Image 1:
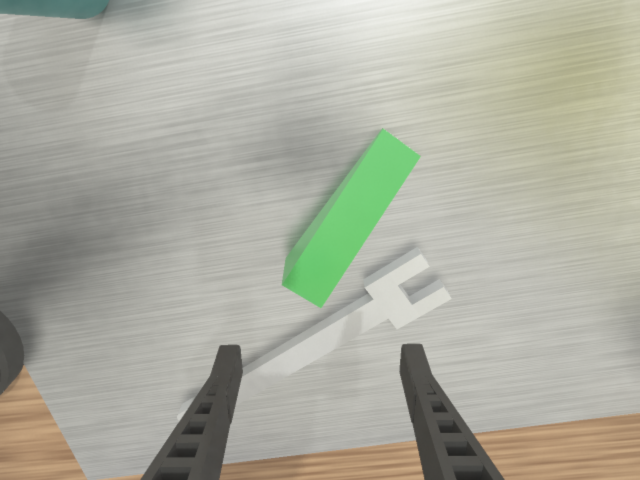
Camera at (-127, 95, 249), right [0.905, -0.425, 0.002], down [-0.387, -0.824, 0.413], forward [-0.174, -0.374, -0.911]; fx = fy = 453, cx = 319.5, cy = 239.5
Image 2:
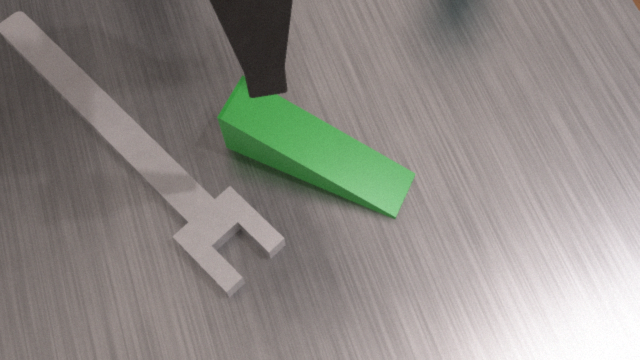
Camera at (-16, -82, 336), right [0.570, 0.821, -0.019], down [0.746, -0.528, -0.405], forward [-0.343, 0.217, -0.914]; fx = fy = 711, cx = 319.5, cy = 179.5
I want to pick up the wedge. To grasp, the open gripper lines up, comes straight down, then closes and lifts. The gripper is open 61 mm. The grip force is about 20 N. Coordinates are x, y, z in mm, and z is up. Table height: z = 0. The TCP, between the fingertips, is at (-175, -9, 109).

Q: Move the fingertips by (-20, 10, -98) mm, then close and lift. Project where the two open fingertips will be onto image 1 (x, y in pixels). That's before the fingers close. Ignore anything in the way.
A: (229, 248) and (333, 248)

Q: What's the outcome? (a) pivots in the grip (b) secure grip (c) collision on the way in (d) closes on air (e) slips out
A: c
